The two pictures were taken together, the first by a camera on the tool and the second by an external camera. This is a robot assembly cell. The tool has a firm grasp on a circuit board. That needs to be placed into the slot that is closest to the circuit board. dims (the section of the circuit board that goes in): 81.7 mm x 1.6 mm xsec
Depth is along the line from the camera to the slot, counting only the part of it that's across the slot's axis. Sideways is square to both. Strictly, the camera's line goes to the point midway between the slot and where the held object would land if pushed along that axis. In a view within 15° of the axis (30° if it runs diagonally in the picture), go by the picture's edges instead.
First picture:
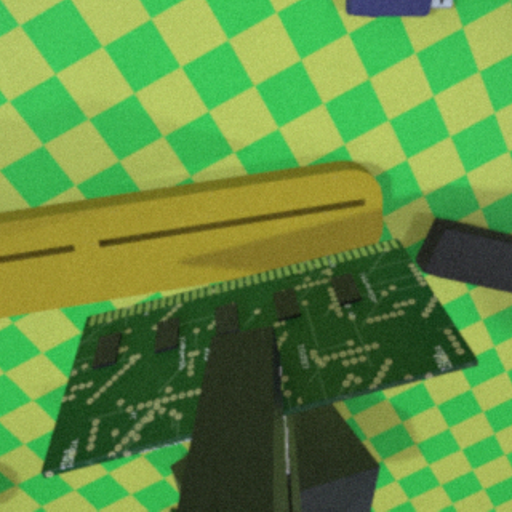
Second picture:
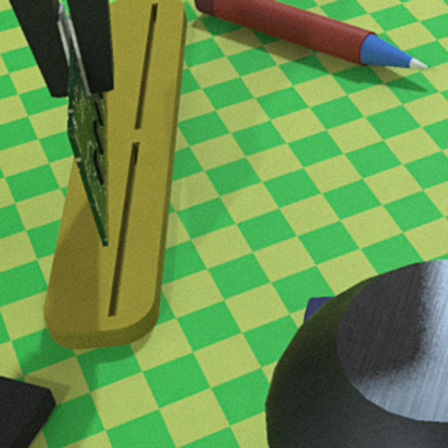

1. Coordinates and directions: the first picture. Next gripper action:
Turn the circuit board 6° clockwise, as seen from its tail end. Then slide it straight in.
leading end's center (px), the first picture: (243, 278)
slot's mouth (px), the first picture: (234, 222)
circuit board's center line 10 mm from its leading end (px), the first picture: (247, 305)
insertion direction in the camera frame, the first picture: [-0.11, -0.35, 0.93]
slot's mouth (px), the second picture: (125, 222)
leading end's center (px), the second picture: (105, 157)
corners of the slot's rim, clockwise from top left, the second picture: (132, 144), (139, 143), (116, 313), (108, 314)
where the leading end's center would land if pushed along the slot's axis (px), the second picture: (124, 223)
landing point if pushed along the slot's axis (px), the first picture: (235, 222)
